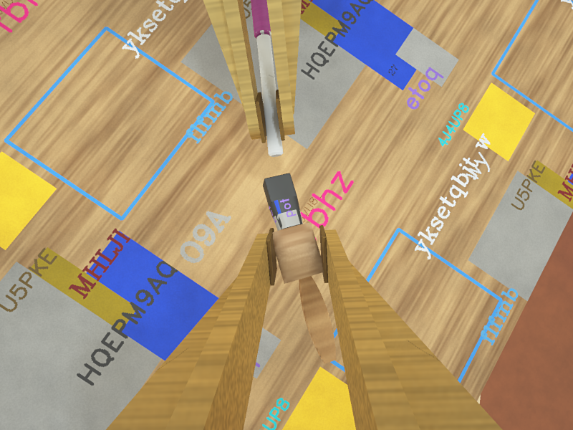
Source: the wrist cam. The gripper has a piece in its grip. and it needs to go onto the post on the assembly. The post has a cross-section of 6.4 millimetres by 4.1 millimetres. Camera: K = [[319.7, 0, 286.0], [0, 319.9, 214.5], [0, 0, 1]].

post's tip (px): (276, 155)
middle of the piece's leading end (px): (275, 179)
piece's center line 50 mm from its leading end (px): (309, 292)
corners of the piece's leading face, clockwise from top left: (264, 178), (290, 172), (286, 179), (262, 185)
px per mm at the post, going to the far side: 0.8
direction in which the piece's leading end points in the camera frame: [-0.28, -0.94, 0.18]
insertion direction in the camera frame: [-0.11, -0.98, 0.17]
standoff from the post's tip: 9.8 mm
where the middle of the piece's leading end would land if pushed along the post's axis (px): (273, 157)
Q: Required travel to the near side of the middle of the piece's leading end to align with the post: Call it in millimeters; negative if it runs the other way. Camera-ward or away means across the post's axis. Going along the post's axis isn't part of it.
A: 2.1
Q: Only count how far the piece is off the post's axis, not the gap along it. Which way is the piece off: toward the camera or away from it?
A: Away from the camera, 2.1 mm.
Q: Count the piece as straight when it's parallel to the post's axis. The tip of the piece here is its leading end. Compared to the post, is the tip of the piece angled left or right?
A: Left.
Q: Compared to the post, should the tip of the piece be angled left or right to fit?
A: Right.
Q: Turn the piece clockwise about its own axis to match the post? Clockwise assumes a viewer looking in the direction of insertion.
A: no
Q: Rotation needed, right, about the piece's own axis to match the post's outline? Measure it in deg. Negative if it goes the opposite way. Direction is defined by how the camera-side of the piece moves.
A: -13
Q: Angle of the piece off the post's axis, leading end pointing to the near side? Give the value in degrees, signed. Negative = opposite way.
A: -1
